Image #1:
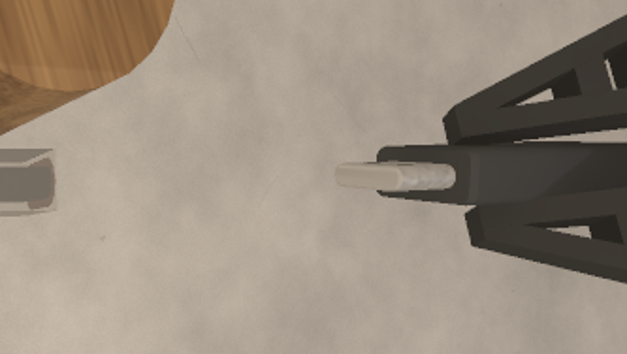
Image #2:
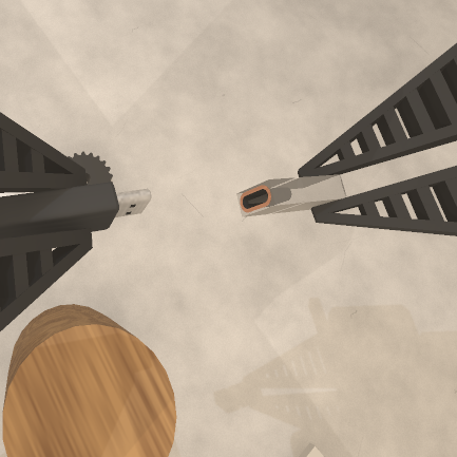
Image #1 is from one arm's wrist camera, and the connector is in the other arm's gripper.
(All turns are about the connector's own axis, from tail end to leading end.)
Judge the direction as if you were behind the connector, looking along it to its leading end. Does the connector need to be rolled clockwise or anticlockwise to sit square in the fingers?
Clockwise
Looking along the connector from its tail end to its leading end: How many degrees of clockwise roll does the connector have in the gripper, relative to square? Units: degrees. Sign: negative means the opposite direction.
-20
